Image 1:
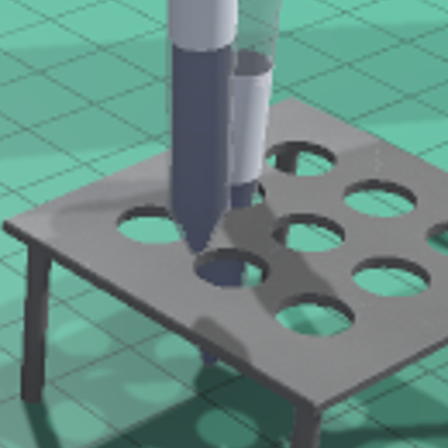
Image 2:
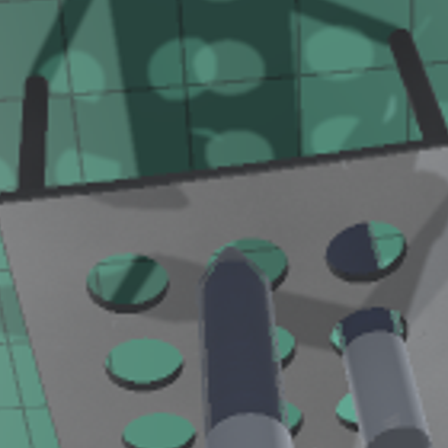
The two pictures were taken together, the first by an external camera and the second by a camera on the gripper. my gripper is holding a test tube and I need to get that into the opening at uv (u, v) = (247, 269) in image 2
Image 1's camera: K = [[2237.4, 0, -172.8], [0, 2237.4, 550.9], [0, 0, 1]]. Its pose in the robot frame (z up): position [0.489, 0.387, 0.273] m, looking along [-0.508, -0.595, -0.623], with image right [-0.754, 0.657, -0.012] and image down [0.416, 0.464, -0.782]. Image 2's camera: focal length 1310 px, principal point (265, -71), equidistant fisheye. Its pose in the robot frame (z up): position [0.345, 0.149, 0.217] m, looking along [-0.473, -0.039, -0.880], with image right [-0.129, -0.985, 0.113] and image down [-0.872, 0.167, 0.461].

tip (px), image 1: (197, 252)
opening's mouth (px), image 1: (231, 268)
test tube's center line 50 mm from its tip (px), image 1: (202, 20)
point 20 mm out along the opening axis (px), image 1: (242, 177)
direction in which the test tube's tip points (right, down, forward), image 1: [0.10, 0.71, 0.70]
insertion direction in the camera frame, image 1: [0.01, 0.78, 0.62]
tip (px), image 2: (230, 253)
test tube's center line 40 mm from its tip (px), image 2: (244, 409)
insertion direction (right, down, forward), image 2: [-0.11, -0.46, 0.88]
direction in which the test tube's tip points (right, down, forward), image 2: [-0.07, -0.34, 0.94]
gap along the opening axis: 10 mm
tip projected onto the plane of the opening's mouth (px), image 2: (225, 215)
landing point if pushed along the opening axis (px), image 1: (192, 297)
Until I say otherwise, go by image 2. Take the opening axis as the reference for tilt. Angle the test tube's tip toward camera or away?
toward
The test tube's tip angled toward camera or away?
away
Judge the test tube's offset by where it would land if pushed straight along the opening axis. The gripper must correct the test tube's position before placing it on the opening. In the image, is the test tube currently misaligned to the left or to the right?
To the left
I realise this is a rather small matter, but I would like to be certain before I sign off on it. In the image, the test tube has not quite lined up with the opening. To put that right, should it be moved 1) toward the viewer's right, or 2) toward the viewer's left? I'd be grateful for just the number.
1
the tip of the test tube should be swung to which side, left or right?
left
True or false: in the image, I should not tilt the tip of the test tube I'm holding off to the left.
False
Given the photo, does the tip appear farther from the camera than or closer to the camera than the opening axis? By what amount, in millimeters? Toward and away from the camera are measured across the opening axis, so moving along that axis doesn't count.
closer, 13 mm
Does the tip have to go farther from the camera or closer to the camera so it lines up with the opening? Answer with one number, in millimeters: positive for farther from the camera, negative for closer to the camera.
13
